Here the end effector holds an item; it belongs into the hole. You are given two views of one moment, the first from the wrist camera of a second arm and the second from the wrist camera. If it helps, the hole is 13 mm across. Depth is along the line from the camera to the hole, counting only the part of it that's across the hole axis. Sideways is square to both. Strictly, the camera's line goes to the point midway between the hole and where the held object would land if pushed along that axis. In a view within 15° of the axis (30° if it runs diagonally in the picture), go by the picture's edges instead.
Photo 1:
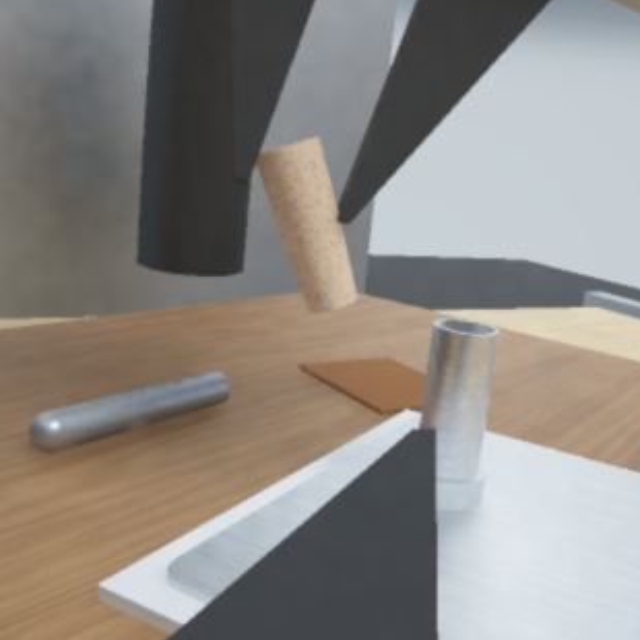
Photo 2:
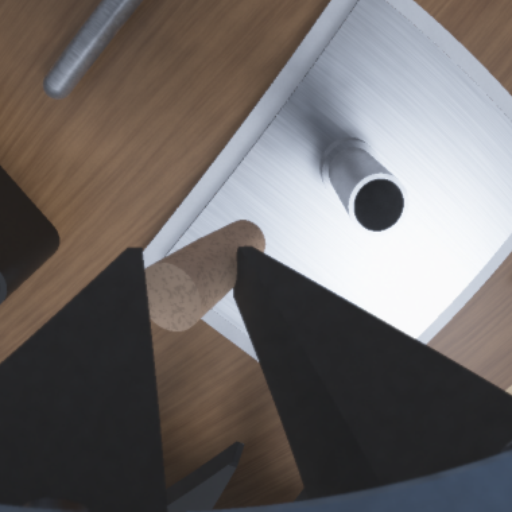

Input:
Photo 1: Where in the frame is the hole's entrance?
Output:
(466, 326)

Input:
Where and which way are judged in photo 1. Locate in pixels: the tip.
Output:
(333, 304)

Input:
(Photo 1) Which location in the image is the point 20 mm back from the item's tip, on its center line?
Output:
(305, 212)

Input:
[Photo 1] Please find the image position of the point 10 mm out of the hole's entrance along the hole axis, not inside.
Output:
(472, 284)

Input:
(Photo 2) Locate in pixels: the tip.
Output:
(244, 241)

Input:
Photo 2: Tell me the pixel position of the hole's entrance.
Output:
(379, 205)

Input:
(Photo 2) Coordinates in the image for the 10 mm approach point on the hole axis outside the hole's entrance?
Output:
(389, 218)

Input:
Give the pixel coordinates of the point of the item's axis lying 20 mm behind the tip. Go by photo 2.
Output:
(204, 271)

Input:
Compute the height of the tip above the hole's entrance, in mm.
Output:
4.5

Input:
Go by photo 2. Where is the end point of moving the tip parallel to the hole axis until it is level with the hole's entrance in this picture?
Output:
(245, 234)

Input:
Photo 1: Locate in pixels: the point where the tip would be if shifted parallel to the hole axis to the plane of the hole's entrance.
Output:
(330, 324)

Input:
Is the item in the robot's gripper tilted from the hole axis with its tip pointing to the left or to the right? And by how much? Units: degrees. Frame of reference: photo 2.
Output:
20° right

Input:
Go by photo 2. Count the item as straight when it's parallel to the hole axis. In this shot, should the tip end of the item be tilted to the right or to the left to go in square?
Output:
It should be tilted to the left.

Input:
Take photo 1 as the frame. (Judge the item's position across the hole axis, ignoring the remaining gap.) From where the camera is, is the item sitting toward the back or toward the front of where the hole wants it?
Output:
front

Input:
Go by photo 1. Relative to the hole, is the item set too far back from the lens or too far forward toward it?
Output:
Too far forward toward the lens, 15.4 mm.
